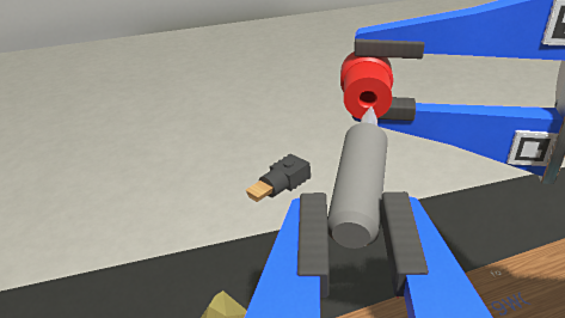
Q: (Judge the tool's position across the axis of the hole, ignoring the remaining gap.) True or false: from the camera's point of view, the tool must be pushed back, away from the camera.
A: True
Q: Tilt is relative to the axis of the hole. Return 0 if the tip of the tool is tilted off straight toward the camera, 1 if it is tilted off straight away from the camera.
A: 0
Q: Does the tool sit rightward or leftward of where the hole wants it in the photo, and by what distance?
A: Rightward, 1.1 mm
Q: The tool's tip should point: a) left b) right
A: a
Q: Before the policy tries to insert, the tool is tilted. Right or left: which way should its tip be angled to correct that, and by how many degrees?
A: Left, 7 degrees
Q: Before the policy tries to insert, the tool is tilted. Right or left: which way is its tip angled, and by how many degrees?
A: Right, 7 degrees
